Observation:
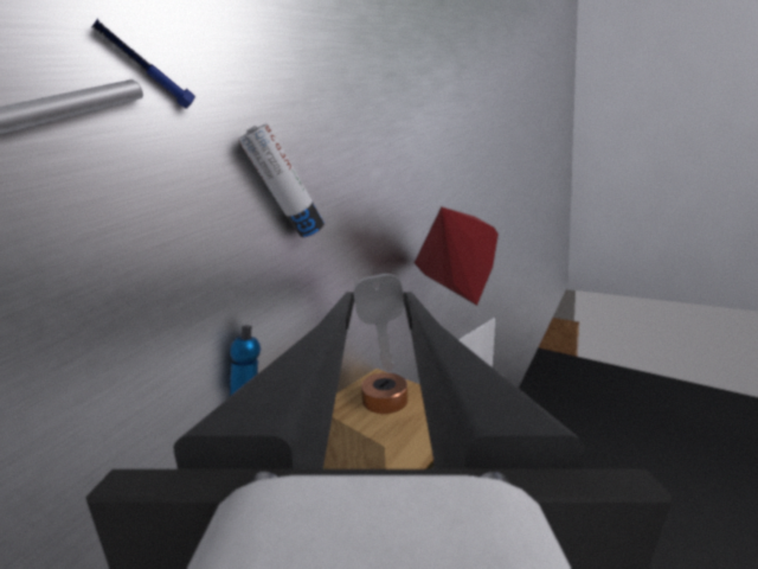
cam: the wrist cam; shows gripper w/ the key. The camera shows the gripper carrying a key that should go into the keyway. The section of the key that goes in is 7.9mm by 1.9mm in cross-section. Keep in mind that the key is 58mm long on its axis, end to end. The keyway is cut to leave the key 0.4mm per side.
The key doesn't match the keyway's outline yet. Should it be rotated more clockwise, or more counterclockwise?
It should be rotated more counterclockwise.
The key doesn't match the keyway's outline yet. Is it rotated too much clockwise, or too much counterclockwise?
It's rotated too much clockwise.
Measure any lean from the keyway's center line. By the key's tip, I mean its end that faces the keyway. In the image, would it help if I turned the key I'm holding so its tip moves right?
No
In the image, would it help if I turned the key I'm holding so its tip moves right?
No
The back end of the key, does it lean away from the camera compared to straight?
No
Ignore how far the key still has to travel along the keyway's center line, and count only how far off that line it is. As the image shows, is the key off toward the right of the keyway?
Yes
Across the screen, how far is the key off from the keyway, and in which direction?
3.6 mm to the right
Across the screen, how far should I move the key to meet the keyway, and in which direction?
3.6 mm to the left
